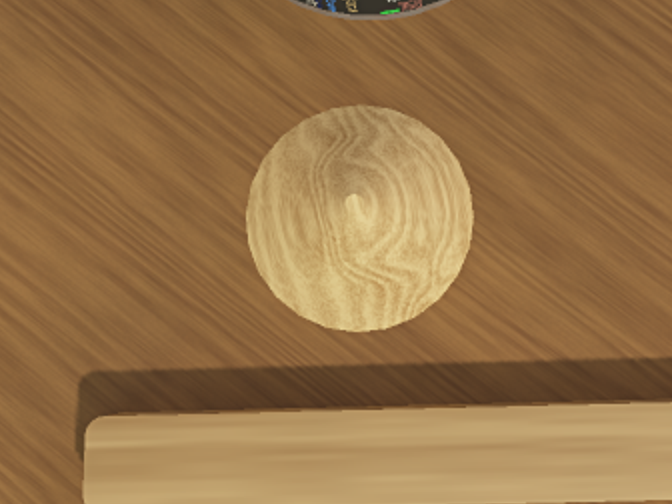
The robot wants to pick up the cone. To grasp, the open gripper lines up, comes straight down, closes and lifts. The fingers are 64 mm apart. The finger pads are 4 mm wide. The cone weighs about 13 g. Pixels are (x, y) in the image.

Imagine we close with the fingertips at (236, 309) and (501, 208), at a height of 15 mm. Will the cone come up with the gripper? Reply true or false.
false
